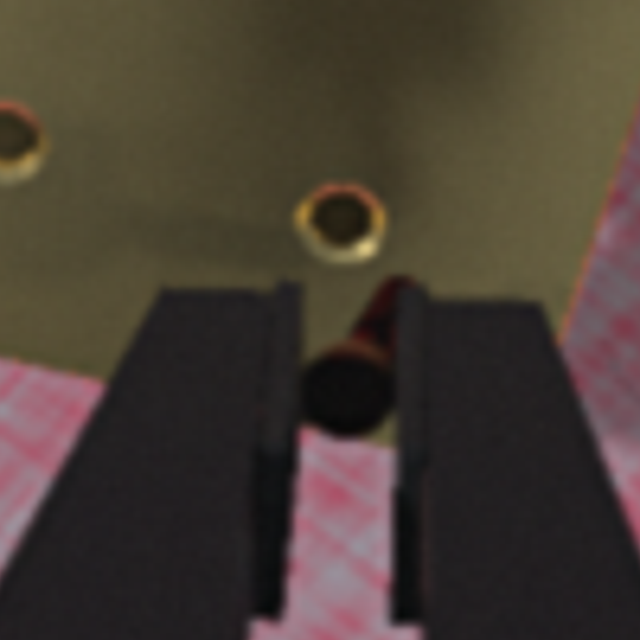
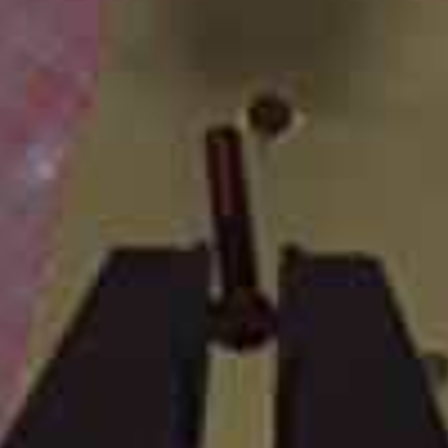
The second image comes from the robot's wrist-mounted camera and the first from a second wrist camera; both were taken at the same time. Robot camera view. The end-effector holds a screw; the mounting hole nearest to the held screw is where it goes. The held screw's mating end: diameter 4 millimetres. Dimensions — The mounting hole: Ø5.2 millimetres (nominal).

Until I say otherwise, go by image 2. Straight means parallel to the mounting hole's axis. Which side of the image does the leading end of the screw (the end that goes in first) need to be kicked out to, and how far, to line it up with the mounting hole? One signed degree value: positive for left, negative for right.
-8°
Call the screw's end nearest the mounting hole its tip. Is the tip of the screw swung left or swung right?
It's swung left.
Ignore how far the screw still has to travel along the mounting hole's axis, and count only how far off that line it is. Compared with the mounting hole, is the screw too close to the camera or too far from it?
Too close
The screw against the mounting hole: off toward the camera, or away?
toward the camera
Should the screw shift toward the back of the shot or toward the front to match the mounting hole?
Toward the back
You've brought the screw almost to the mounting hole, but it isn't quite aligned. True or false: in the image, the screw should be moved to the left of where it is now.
False
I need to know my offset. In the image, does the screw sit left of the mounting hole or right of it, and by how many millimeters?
Left of it, 4.9 mm
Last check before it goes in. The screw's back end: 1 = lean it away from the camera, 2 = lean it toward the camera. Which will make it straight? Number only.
2
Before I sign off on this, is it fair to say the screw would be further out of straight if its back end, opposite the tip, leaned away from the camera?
Yes
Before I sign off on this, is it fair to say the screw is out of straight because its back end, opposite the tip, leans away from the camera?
Yes
